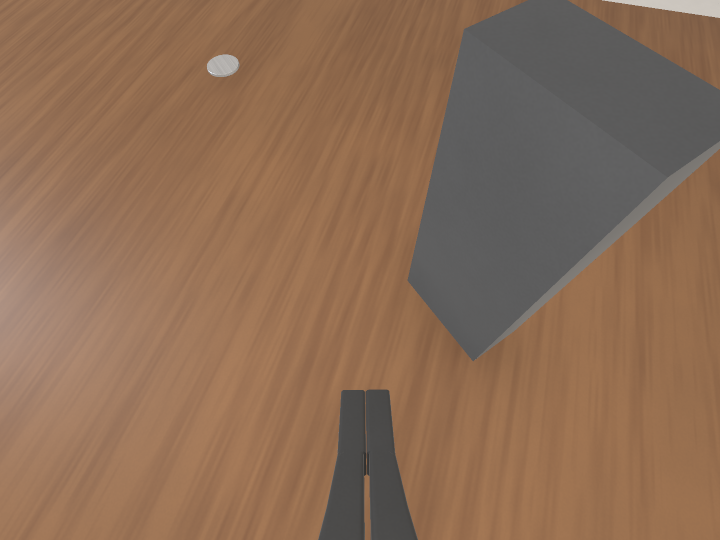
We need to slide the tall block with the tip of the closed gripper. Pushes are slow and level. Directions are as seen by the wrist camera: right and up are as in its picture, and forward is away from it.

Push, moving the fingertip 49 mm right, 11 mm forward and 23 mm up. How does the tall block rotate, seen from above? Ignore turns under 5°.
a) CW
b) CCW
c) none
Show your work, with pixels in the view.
The push goes from (365, 400) to (484, 336).
In the view, it goes mostly right.
The center of mass is at (498, 237). Projected to the push's height, it's at (464, 296).
The push's line passes below the center of mass.
Pushing right, below the center of mass, turns it counterclockwise.
Answer: b

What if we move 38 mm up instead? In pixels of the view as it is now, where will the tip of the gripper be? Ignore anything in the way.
(365, 301)

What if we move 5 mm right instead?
(377, 400)

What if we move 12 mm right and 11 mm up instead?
(396, 372)

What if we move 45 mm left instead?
(246, 400)
